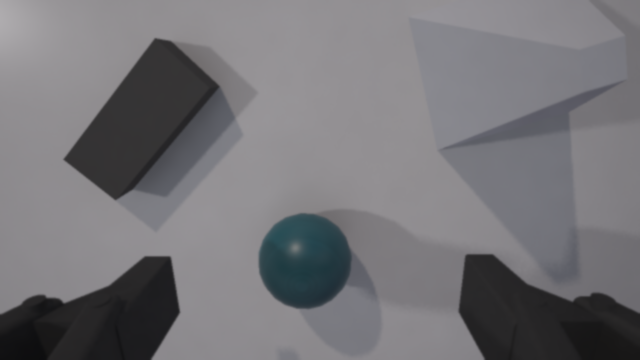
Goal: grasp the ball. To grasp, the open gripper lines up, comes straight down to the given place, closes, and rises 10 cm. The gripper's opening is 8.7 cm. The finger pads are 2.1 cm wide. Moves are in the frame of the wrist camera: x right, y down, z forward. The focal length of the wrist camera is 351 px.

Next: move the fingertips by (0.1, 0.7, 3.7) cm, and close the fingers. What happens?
It's held firmly, and lifts cleanly.
